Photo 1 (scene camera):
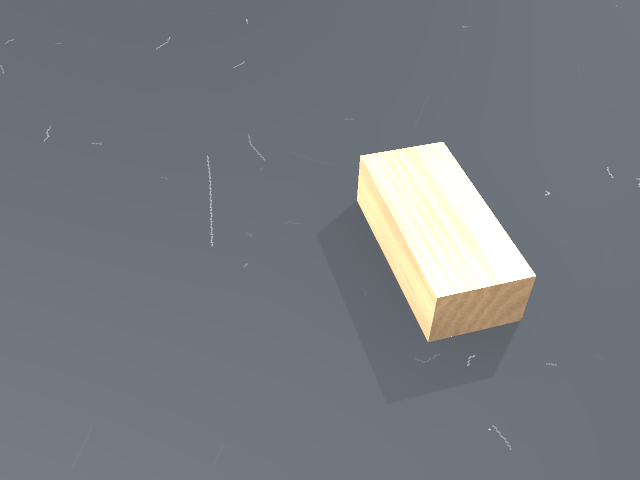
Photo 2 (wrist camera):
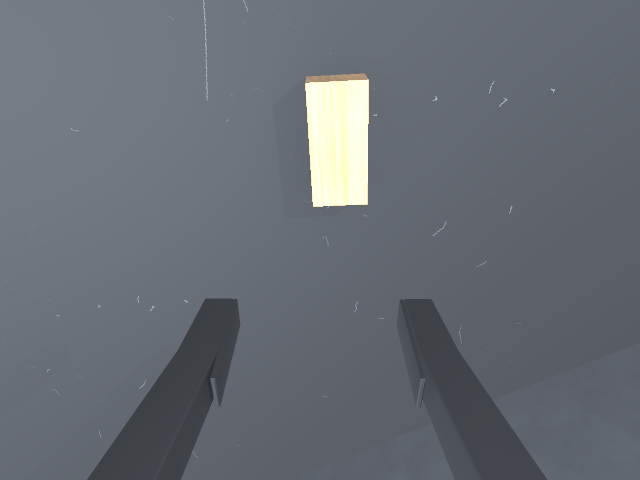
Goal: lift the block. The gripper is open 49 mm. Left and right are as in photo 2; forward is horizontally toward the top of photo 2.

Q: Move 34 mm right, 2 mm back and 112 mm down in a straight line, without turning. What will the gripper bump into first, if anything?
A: The block
